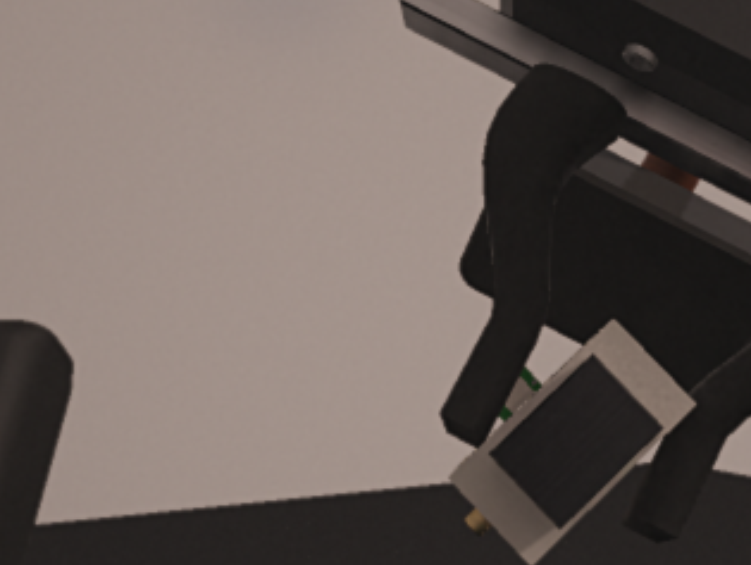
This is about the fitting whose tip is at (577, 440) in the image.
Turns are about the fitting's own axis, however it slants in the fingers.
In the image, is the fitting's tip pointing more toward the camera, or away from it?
Toward

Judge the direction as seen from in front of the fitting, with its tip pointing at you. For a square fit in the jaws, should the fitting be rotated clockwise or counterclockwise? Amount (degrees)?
19° counterclockwise

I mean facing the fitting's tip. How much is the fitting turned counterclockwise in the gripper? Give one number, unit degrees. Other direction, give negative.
-19
